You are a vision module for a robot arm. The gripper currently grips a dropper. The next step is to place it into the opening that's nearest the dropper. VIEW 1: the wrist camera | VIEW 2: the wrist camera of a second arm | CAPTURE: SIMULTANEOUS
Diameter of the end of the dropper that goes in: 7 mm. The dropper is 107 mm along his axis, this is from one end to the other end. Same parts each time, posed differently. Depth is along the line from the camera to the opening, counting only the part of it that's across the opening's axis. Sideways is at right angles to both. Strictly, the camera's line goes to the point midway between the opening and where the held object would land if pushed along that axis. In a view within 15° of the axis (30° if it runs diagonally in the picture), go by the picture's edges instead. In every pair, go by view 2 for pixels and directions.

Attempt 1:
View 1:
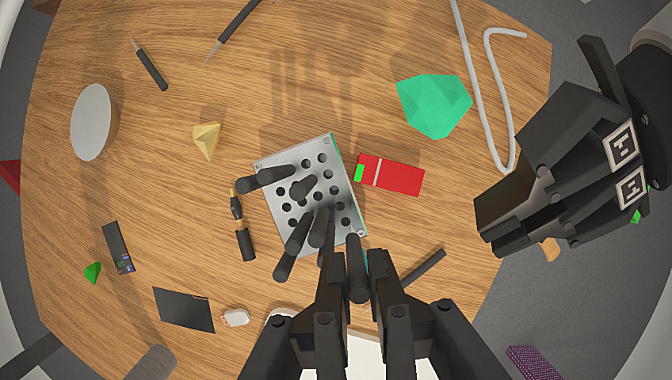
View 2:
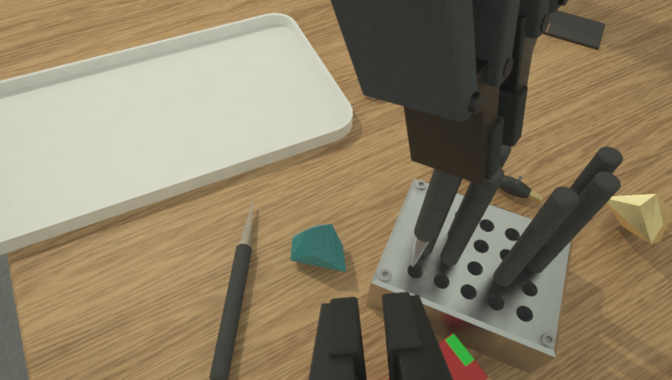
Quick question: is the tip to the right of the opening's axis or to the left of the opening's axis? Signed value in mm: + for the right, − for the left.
-2.1
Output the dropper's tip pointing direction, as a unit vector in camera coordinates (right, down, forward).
[-0.02, 0.57, 0.82]

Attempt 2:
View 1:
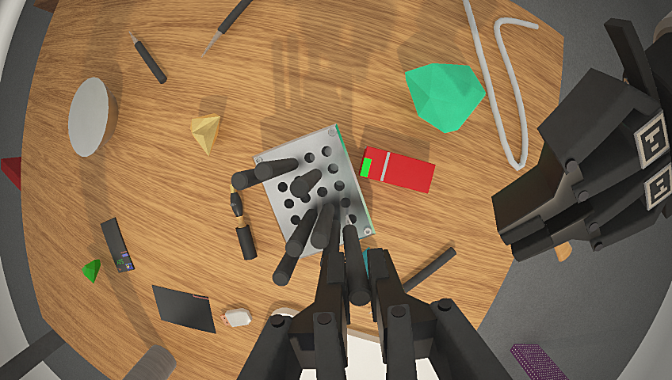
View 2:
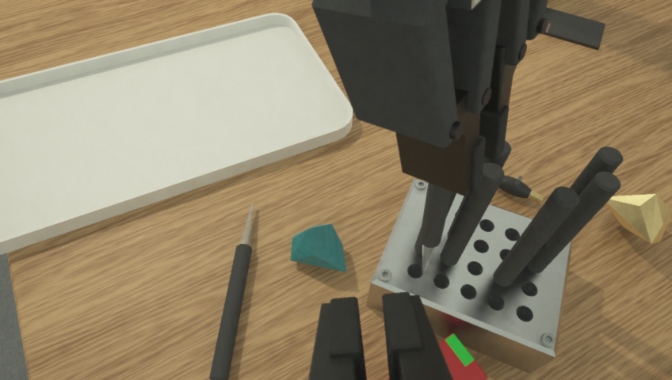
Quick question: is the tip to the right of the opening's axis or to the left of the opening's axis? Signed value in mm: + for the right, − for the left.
+3.9
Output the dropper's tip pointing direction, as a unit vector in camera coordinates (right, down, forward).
[0.07, 0.59, 0.81]

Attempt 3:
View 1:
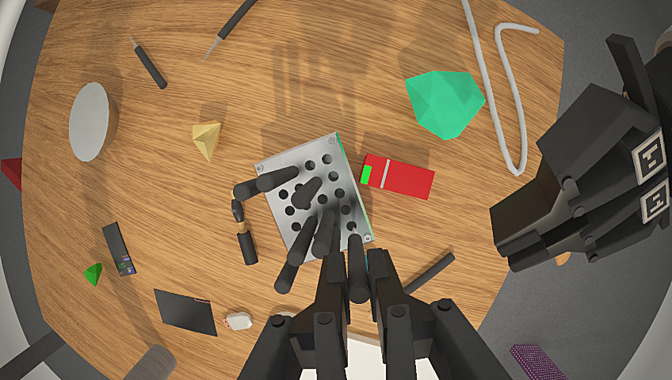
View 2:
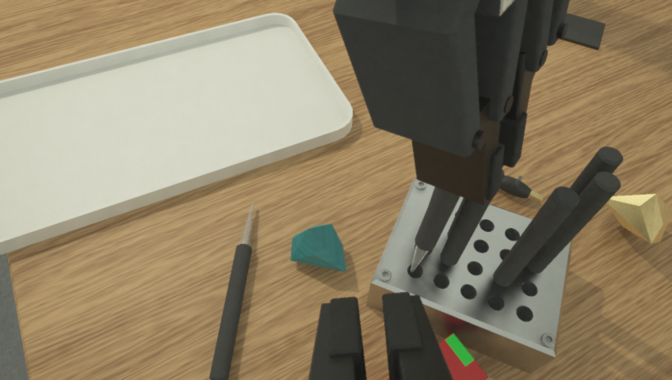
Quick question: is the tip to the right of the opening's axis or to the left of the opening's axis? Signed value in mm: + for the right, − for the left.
-1.6
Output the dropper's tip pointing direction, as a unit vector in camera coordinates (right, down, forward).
[-0.05, 0.56, 0.83]

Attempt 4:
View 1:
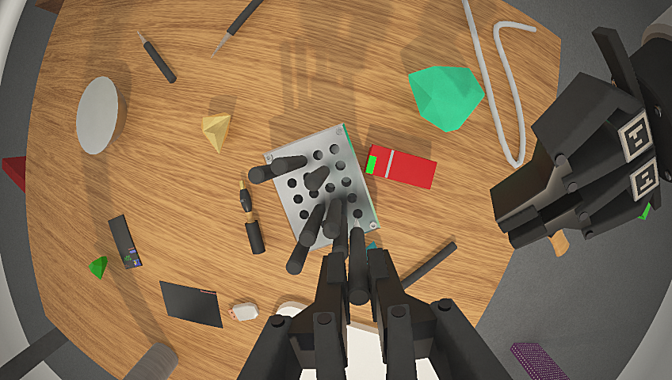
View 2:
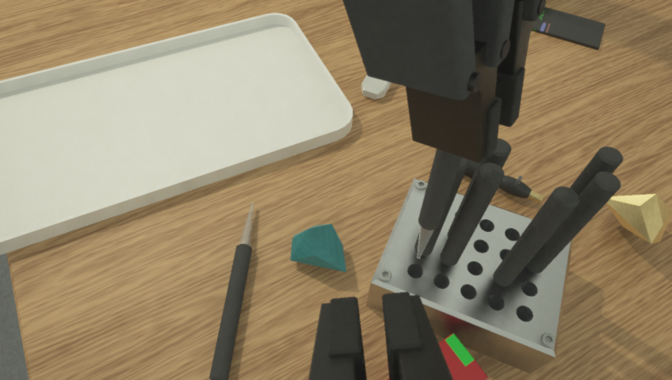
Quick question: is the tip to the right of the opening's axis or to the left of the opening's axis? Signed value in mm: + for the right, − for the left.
-0.9
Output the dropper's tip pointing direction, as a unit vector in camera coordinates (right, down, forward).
[0.00, 0.61, 0.79]

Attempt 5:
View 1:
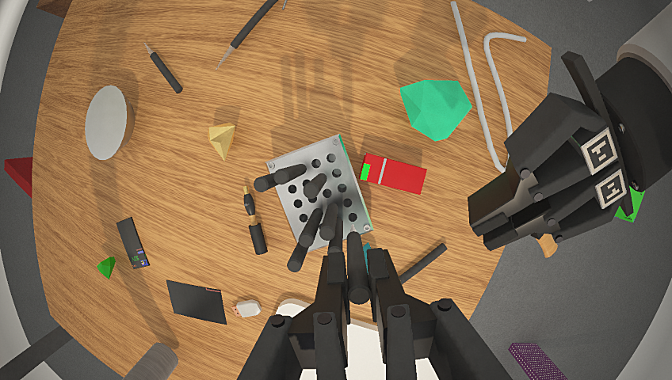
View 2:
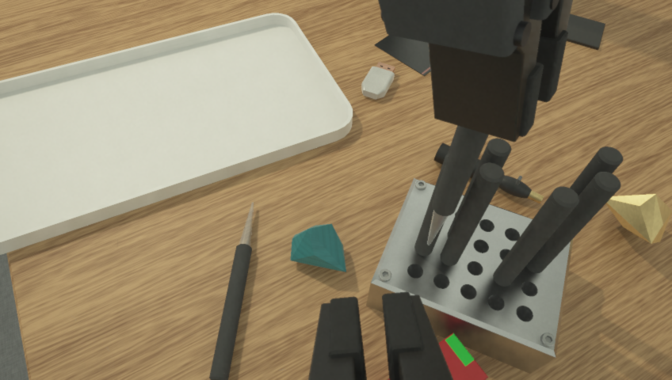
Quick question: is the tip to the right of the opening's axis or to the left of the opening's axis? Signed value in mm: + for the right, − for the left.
+1.2
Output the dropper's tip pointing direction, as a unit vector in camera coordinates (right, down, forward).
[-0.02, 0.57, 0.82]

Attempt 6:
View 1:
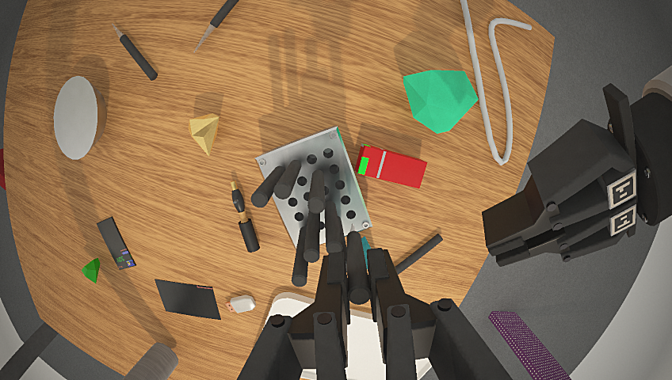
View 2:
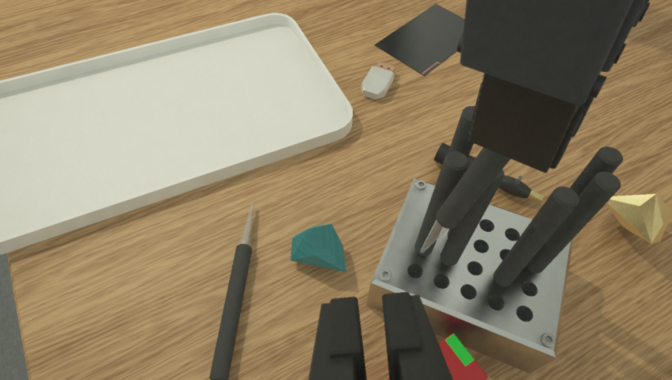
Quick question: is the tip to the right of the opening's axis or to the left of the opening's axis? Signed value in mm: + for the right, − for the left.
-0.5
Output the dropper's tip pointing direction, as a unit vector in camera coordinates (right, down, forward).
[-0.17, 0.54, 0.82]
